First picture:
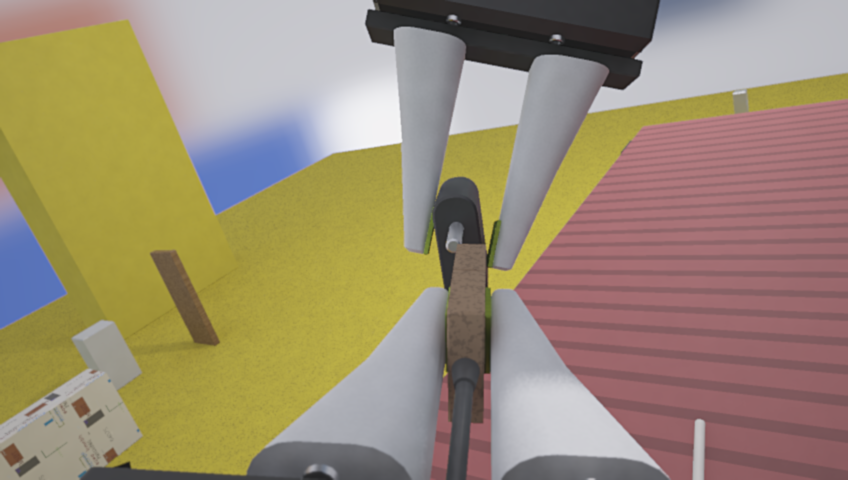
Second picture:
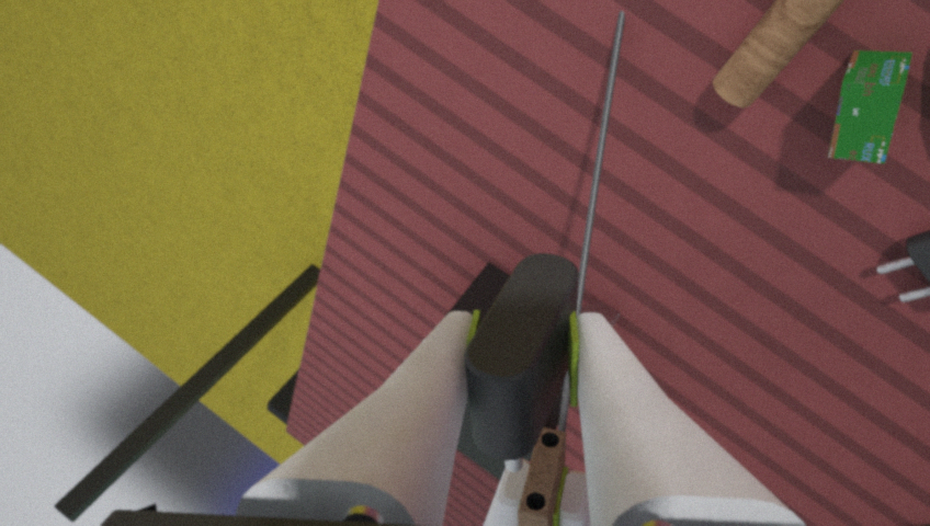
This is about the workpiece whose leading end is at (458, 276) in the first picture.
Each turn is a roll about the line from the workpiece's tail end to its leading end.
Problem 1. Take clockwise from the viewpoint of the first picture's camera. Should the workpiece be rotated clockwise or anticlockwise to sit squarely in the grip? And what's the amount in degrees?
Clockwise, 19.3 degrees
